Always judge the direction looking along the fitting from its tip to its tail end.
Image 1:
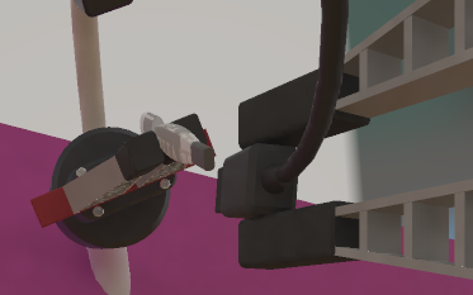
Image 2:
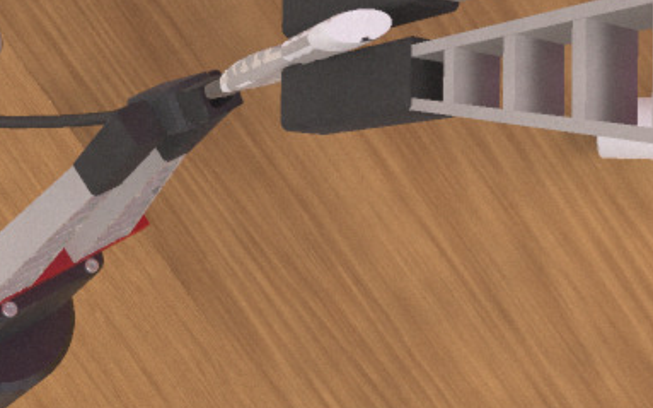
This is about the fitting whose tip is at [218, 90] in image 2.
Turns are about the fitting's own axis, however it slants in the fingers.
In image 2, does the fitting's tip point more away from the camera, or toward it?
away
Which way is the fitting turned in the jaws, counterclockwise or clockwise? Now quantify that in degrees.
clockwise, 12°
